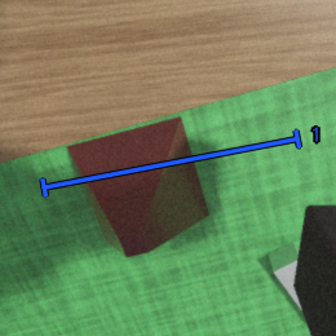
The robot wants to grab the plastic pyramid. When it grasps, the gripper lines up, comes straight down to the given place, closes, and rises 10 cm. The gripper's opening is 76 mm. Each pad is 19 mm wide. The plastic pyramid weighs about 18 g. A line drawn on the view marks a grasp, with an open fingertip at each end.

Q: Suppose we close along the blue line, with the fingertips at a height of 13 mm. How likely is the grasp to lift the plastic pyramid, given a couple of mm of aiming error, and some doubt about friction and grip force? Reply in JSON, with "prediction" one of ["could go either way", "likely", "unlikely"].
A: {"prediction": "likely"}
